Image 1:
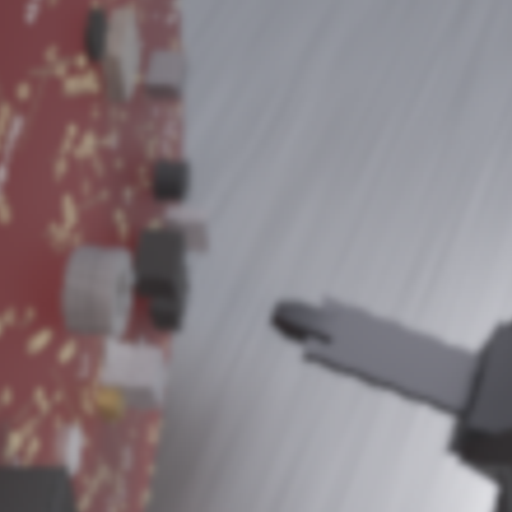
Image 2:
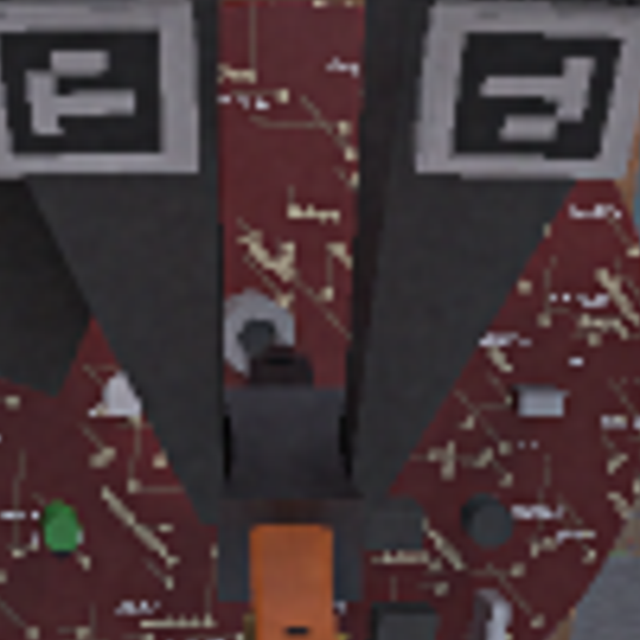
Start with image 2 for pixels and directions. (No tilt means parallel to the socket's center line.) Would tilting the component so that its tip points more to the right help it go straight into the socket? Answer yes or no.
no

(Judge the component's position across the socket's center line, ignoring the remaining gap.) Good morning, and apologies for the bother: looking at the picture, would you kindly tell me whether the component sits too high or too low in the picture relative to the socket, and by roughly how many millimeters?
Too high, by 2.8 mm

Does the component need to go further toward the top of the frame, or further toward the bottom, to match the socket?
Further toward the bottom

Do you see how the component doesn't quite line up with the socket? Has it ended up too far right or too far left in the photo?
It's ended up too far left.

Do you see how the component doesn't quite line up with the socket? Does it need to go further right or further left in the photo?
It needs to go further right.

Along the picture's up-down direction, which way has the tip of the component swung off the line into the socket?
Upward

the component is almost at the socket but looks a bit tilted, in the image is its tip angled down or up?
its tip is angled up.

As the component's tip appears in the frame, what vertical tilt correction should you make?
Tip tilted down
